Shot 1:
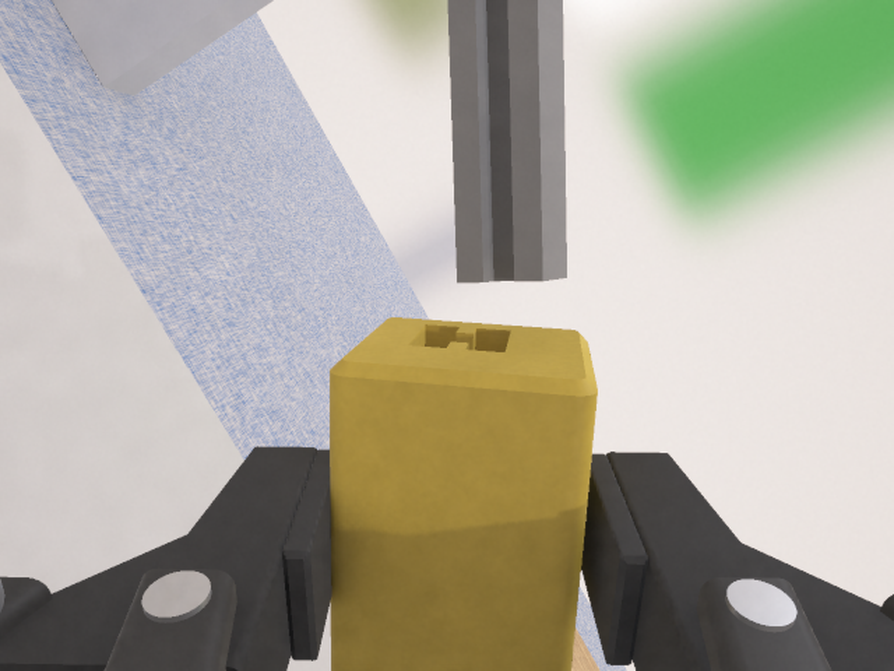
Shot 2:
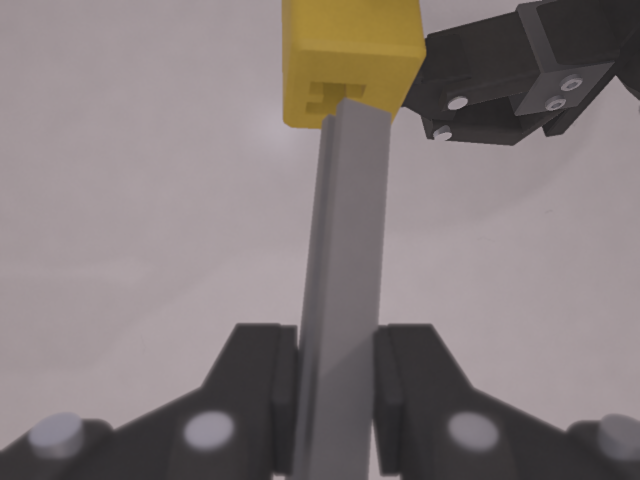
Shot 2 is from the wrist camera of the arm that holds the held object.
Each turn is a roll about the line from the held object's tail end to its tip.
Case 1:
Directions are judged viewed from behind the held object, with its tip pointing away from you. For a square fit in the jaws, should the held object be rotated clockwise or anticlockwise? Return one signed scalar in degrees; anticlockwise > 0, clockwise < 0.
+24
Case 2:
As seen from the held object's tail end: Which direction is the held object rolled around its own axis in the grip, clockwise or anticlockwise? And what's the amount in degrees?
clockwise, 24°
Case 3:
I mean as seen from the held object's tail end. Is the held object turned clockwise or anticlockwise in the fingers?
clockwise
